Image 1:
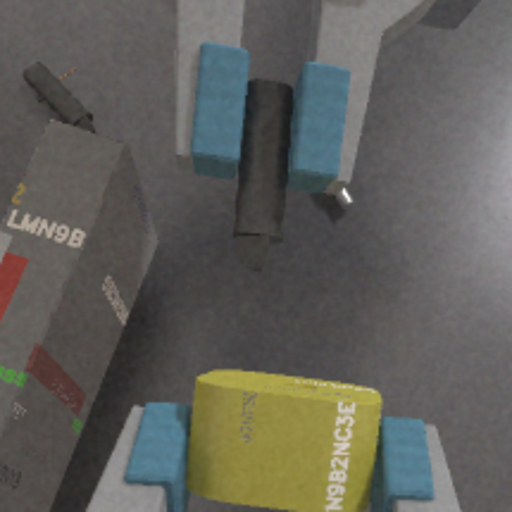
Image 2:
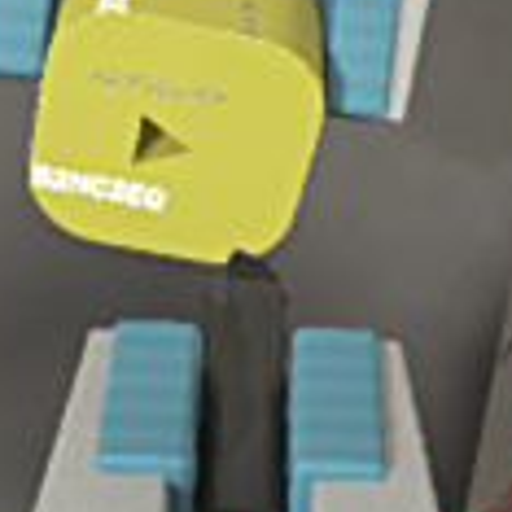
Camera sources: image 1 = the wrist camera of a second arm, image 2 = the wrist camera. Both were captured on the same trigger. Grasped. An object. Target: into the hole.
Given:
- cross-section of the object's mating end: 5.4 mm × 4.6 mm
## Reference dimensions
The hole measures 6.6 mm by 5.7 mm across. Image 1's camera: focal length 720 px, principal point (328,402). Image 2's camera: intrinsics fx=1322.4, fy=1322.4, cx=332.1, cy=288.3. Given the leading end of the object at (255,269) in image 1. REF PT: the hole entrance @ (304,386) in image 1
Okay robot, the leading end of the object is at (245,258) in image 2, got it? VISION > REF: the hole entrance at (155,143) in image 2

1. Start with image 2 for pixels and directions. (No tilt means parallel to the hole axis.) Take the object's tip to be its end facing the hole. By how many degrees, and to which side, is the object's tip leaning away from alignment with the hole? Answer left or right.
2 degrees, left
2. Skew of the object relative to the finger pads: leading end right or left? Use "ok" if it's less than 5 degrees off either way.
ok
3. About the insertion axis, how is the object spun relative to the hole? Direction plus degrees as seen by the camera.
CCW 11°
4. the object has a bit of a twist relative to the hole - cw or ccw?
ccw
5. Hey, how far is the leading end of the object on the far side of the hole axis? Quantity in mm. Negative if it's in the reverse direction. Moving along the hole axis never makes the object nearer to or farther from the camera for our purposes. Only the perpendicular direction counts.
0.4
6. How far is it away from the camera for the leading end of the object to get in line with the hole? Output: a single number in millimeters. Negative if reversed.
-0.4
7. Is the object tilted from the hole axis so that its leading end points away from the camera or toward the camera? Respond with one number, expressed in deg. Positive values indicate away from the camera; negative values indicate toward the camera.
-9
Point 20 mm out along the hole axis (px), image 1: (320,256)
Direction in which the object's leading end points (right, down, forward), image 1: [-0.08, 1.00, -0.04]
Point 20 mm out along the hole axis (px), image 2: (137,267)
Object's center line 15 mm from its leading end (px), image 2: (243,390)
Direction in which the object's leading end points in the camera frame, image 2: [-0.03, -0.75, 0.66]
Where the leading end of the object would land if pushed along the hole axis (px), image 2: (249,156)
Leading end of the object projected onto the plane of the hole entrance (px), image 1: (243,378)
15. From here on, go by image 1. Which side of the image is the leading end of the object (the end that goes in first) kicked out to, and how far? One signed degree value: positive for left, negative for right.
-2°
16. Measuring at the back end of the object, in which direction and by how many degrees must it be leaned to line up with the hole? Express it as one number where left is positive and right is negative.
-2°
